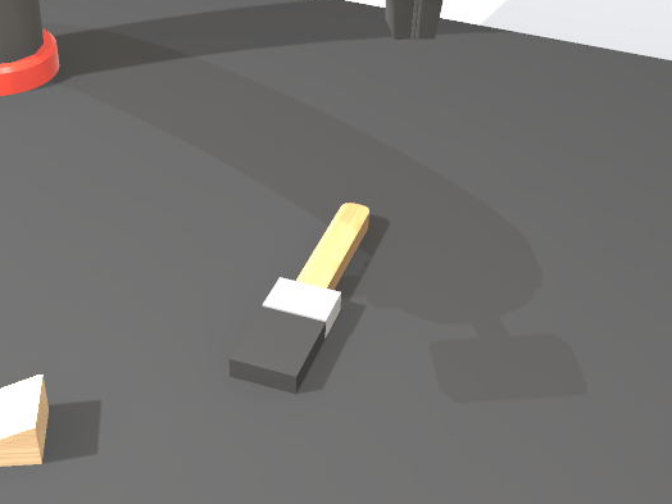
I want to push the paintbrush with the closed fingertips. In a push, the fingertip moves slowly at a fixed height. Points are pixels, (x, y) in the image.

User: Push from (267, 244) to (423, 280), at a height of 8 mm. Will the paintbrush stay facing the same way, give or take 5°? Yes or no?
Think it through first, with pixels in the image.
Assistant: In the image, it goes mostly right.
The center of mass is at (308, 296).
The push's line passes above the center of mass.
Pushing right, above the center of mass, turns it clockwise.
Answer: No
